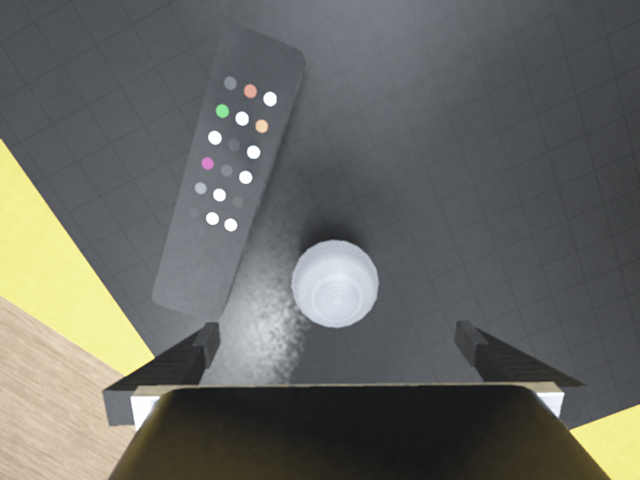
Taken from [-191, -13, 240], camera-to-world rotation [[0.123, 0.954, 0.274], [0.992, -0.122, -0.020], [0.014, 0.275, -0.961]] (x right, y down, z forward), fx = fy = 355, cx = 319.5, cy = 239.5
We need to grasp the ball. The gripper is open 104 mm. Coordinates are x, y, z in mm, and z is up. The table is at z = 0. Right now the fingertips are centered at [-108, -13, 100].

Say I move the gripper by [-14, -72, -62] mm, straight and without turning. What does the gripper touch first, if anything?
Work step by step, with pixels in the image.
Path of the gripper's tip: [338, 332] to [211, 272]
Height above the table: 100 mm to 38 mm
After 70 mm, a finger hits the ball at [337, 292].
Answer: The ball
